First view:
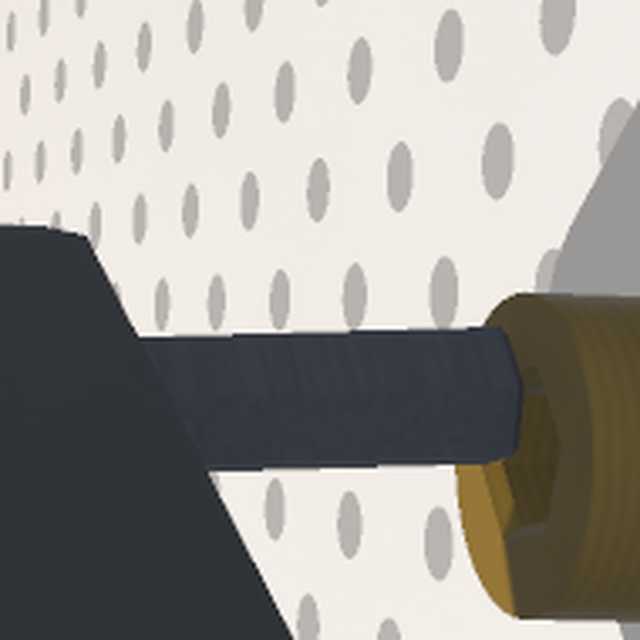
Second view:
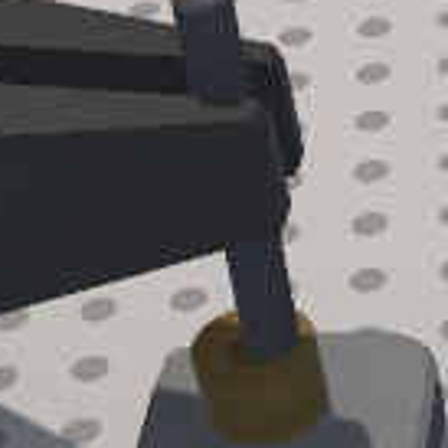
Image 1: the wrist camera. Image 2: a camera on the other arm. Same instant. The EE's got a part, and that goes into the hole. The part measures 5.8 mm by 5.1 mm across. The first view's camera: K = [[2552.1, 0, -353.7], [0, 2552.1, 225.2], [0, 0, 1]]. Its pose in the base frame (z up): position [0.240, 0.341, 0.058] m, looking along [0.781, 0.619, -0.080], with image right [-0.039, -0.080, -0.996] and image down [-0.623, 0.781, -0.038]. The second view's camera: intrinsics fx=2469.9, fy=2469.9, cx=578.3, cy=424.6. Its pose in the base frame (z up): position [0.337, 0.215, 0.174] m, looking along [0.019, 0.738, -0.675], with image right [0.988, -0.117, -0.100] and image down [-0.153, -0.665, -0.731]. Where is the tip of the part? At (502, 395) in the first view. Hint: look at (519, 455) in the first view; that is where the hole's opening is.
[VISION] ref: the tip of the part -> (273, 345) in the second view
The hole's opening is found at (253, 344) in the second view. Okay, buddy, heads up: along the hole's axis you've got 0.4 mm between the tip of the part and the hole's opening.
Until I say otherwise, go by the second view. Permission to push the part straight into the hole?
No. Swing the part's tail end 5° to the near side, pivoting on its tip. Move the part 1.9 mm left and 1.4 mm to the far side. Then push it straight in.
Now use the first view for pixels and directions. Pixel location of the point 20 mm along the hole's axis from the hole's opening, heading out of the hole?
(13, 438)
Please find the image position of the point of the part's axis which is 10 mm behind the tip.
(248, 403)
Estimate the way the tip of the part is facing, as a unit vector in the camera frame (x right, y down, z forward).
[1.00, -0.03, 0.01]
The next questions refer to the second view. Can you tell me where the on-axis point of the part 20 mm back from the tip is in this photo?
(237, 173)
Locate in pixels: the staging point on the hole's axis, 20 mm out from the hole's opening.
(213, 185)
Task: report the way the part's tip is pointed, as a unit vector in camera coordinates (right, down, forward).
[0.10, 0.80, 0.60]
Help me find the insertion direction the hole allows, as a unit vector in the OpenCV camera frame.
[0.10, 0.73, 0.67]
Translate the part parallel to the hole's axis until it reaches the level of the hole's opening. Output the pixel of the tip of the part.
(274, 348)
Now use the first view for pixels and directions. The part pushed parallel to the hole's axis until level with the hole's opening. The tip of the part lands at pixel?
(512, 396)
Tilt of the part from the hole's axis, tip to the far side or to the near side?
near side
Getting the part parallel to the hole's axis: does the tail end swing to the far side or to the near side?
near side
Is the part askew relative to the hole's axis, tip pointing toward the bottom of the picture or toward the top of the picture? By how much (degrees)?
4° up
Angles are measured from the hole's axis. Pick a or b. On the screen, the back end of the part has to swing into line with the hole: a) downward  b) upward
b
